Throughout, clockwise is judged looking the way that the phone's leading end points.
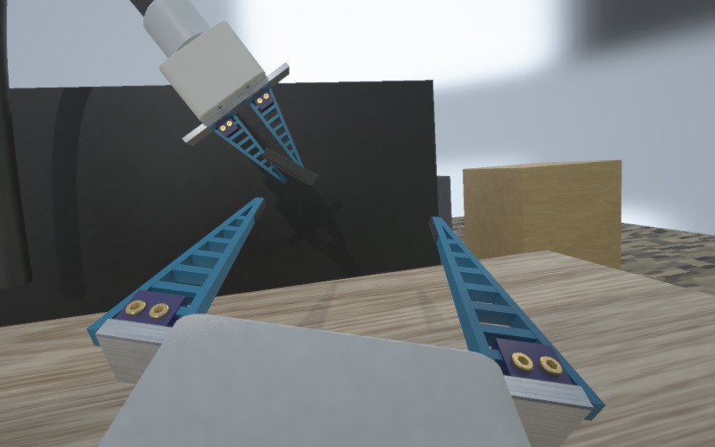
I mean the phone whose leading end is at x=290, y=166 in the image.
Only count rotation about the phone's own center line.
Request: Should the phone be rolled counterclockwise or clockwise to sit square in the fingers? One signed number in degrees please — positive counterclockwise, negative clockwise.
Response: 24
